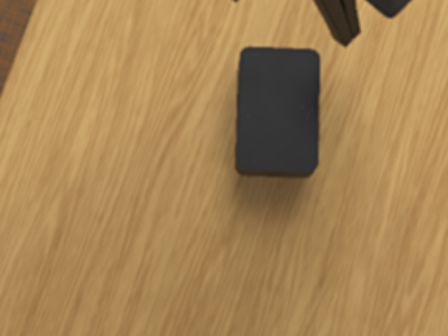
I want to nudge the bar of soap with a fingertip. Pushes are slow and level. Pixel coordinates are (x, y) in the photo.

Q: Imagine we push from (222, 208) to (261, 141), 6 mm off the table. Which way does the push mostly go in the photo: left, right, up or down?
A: up

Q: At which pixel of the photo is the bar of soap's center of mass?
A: (277, 112)

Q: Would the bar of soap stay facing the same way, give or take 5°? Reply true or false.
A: true
